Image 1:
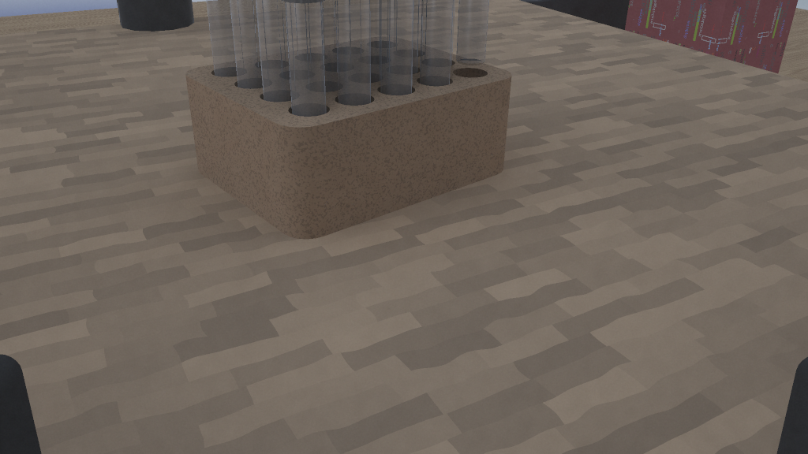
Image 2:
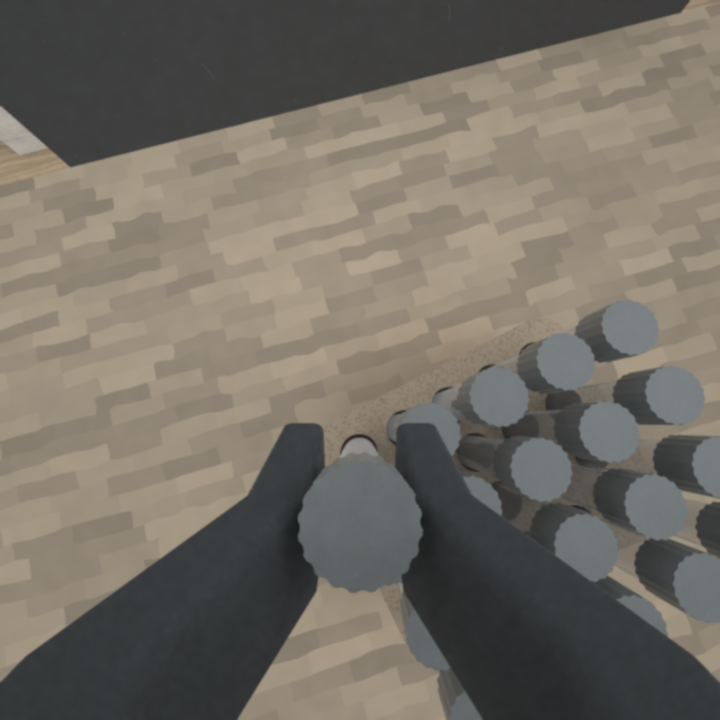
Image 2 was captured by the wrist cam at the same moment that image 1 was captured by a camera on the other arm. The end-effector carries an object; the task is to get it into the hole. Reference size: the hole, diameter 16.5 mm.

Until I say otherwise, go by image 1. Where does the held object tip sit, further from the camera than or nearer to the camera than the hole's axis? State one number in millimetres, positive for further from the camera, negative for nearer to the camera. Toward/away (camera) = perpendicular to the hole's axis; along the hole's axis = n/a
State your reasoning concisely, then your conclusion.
Tip at [470, 61], hole at [470, 72]
Gap along the axis ≈ 5.1 mm
Pushed straight in, it lands at [470, 72]
Its miss has a component of 0.0 px nearer to the camera
Scale that way ≈ 0.58 px/mm
Offset = 0.0 / 0.58 = 0.0 mm
So: 0.0
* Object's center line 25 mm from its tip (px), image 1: [473, 7]
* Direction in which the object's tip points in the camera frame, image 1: [-0.02, 0.88, 0.47]
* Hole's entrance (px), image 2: [359, 453]
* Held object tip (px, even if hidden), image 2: [359, 454]
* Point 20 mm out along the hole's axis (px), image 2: [359, 457]
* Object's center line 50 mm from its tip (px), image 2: [359, 471]
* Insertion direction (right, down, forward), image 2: [0.00, 0.17, 0.99]
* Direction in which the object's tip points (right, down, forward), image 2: [0.00, 0.17, 0.99]
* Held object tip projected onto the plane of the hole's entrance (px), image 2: [359, 453]
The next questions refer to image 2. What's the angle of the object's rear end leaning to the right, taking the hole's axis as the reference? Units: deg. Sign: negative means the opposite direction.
0
